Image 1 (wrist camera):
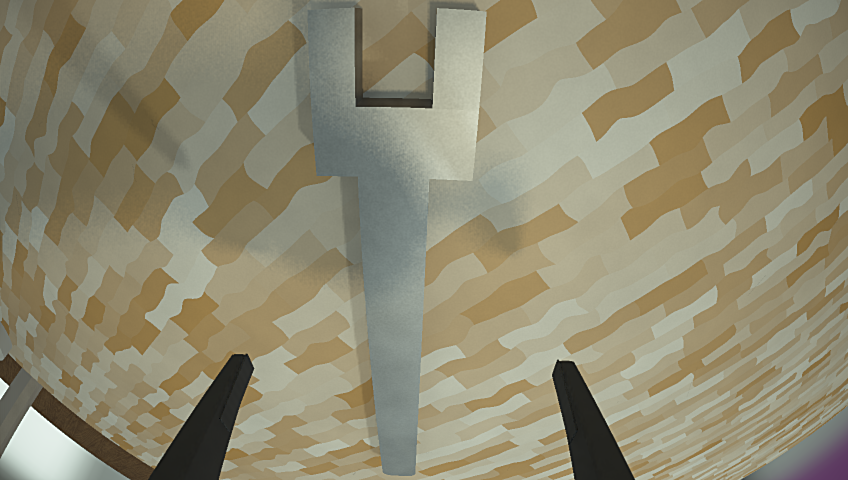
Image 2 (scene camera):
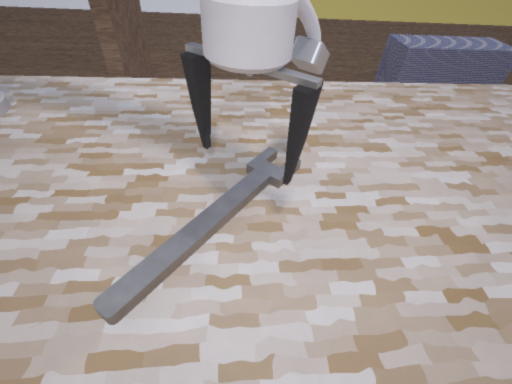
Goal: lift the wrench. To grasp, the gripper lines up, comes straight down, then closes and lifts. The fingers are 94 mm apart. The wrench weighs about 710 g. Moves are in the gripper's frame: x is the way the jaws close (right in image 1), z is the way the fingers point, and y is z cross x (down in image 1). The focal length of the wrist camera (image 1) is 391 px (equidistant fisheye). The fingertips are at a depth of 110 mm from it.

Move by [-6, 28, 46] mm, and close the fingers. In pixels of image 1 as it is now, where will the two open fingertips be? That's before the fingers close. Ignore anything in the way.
[291, 322] and [504, 326]

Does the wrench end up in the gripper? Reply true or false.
true

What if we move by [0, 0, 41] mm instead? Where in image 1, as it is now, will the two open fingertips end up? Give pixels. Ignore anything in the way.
[285, 282] and [529, 283]

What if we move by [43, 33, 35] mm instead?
[399, 353] and [611, 346]

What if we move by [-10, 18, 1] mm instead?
[242, 387] and [511, 399]

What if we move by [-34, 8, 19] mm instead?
[198, 330] and [441, 343]

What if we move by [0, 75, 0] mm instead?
[305, 463] and [514, 469]
